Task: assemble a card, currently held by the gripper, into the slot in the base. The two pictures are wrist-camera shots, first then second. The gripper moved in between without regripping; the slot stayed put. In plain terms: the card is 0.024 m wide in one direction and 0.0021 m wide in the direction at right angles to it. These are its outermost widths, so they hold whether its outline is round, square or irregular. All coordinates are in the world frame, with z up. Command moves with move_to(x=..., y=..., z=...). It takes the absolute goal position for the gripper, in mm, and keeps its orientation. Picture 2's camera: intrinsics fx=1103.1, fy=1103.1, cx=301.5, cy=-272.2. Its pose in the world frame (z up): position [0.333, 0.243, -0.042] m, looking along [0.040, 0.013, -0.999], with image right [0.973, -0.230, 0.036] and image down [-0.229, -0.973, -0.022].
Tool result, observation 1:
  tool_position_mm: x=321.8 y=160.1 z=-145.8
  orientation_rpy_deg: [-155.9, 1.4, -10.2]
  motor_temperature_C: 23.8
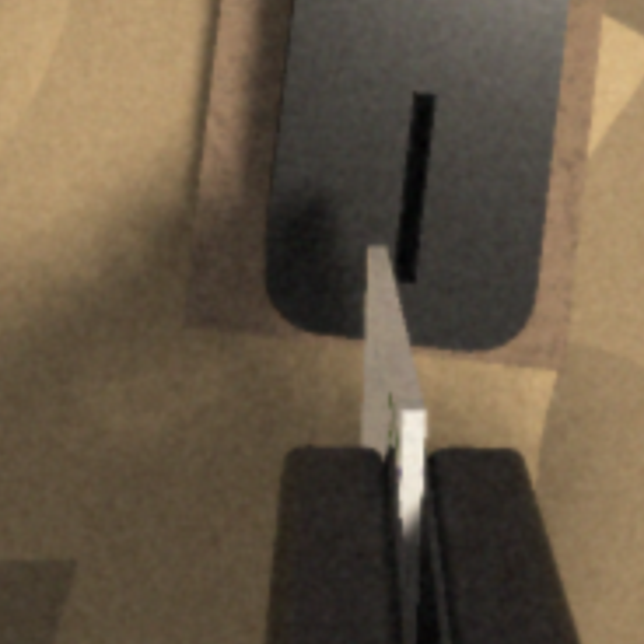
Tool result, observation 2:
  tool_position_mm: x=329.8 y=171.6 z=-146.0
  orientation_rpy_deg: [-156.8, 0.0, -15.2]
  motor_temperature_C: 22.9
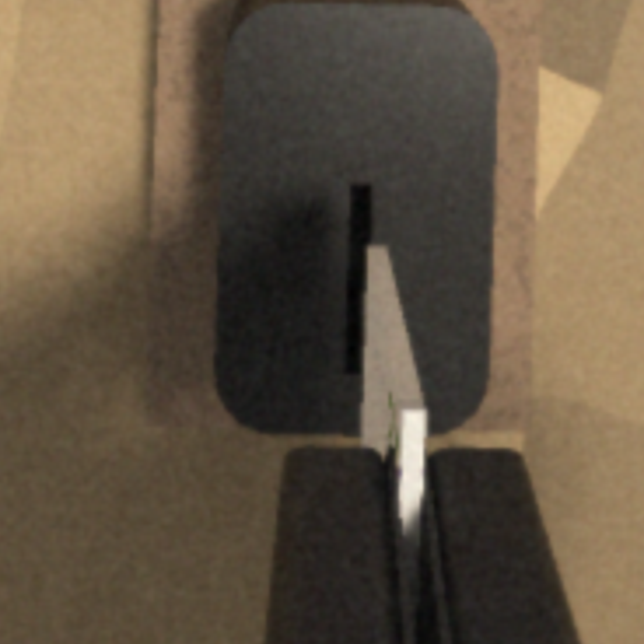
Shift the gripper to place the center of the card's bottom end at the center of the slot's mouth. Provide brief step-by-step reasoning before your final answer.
Now at x=329.8 y=171.6 z=-146.0
Move by x=-0.2 y=0.0 z=-17.4
x: 329.8 - 0.2 = 329.6
y: 171.6 + 0.0 = 171.6
z: -146.0 - 17.4 = -163.4
So: move_to(x=329.6, y=171.6, z=-163.4)
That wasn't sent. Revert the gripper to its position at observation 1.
move_to(x=321.8, y=160.1, z=-145.8)
